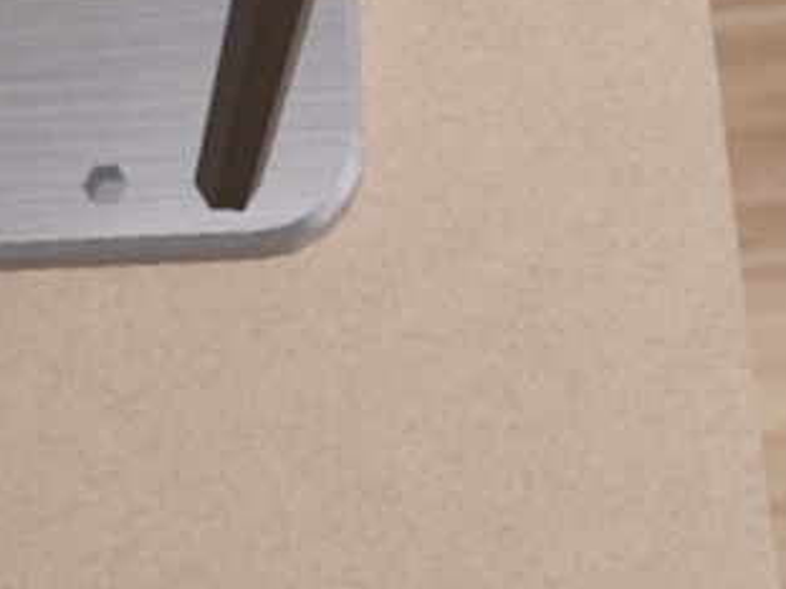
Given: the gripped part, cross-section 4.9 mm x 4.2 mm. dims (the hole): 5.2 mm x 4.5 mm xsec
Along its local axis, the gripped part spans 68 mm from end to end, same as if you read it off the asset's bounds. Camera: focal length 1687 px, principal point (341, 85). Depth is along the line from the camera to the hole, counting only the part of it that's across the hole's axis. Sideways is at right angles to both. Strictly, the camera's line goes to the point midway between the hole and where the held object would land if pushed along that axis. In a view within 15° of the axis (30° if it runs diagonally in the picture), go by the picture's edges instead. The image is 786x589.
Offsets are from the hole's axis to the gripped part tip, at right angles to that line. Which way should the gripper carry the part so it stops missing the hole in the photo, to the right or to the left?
It should carry it to the left.
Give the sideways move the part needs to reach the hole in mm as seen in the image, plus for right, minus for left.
-9.3 mm
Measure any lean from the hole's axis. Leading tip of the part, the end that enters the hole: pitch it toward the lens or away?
Away
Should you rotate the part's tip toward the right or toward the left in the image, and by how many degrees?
Toward the right, 14°
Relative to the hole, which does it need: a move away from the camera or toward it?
away
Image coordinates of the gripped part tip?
(226, 185)
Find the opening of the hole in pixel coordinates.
(105, 184)
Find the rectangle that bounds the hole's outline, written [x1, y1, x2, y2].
[82, 164, 127, 205]
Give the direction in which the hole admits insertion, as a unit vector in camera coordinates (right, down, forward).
[0.04, 0.34, 0.94]
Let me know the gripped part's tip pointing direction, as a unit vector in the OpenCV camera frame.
[-0.16, 0.45, 0.88]
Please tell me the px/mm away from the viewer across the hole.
8.6
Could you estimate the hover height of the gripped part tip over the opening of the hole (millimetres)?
61.4
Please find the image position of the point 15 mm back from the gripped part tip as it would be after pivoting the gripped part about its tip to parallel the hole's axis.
(202, 118)
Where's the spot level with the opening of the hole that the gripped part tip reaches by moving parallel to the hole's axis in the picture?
(285, 350)
